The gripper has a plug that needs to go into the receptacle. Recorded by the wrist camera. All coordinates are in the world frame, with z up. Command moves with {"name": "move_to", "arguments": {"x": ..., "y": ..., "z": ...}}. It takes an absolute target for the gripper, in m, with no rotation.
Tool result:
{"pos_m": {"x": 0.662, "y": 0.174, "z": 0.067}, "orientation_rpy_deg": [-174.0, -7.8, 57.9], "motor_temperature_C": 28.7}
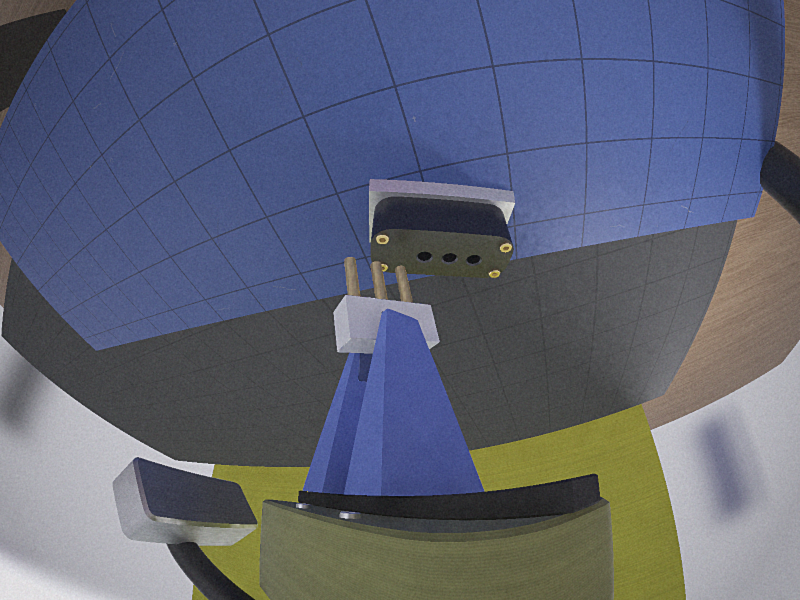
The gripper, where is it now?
{"x": 0.662, "y": 0.174, "z": 0.067}
